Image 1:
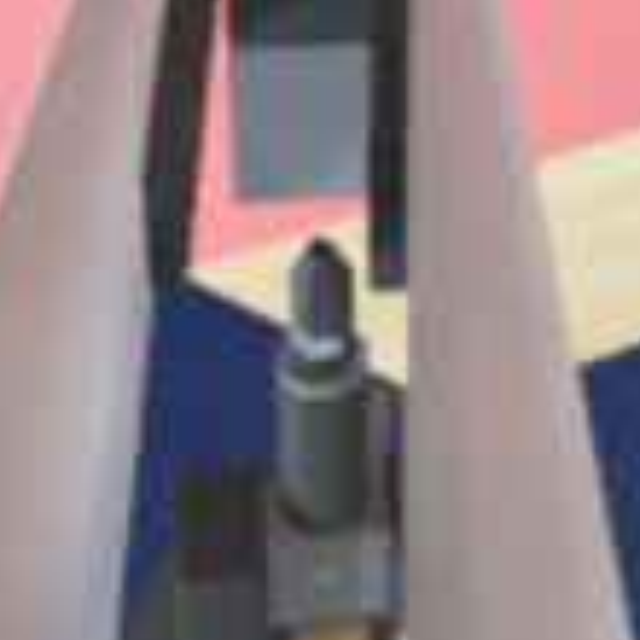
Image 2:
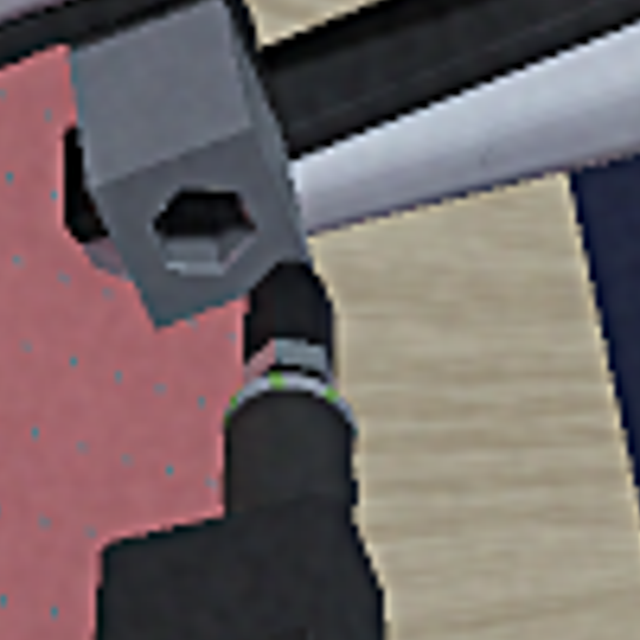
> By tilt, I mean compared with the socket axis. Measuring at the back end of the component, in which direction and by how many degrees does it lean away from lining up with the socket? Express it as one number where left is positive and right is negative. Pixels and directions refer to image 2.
+8.1°
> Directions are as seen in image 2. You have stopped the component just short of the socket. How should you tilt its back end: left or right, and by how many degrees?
Right, 8.1°
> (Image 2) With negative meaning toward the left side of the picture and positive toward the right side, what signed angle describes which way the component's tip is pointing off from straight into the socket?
+8.1°
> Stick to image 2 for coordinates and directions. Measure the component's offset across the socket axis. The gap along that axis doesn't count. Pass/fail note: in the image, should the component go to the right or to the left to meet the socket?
To the left
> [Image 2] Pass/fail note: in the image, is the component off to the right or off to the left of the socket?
Off to the right
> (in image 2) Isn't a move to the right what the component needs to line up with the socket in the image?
No
